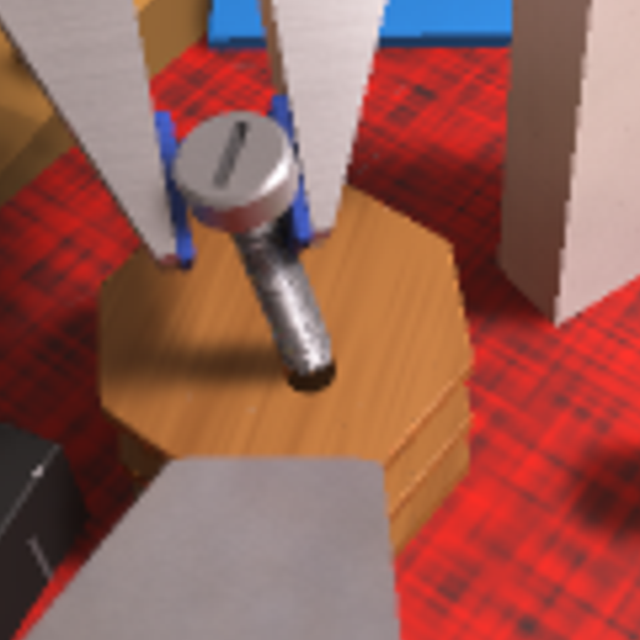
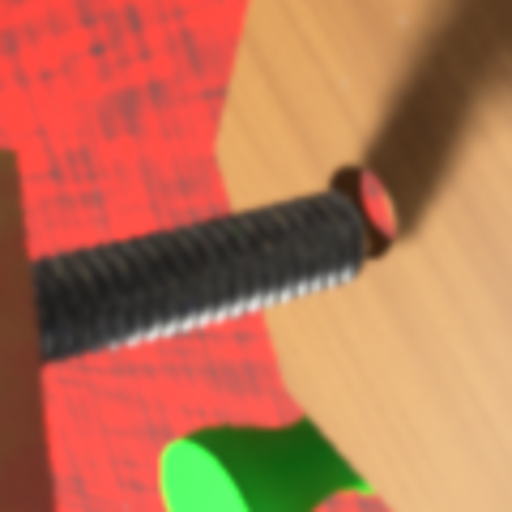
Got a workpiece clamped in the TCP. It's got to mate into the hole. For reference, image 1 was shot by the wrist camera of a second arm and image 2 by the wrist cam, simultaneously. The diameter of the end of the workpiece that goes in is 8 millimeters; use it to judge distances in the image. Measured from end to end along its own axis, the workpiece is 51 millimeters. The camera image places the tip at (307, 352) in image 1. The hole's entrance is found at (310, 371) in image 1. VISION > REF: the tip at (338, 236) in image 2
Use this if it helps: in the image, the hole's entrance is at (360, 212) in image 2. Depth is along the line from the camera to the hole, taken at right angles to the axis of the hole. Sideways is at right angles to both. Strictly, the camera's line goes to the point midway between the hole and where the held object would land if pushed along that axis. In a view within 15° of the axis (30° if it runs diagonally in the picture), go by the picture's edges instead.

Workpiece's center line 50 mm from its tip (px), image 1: (232, 160)
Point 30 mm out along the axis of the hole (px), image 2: (47, 342)
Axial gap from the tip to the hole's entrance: 3.5 mm
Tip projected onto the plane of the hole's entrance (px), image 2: (370, 221)
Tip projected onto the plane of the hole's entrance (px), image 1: (309, 364)
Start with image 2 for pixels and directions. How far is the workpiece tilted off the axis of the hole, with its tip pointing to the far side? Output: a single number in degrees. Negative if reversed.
4
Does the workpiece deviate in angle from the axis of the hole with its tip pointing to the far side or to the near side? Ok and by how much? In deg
Far side, 4°
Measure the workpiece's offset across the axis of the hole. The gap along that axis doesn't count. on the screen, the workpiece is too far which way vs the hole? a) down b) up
a
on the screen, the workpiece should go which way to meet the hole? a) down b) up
b
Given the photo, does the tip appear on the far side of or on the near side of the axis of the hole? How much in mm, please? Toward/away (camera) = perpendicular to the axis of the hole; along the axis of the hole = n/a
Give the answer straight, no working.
Near side, 0.8 mm
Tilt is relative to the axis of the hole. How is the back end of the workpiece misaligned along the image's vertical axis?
Tilted up
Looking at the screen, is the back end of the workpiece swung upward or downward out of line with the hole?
upward
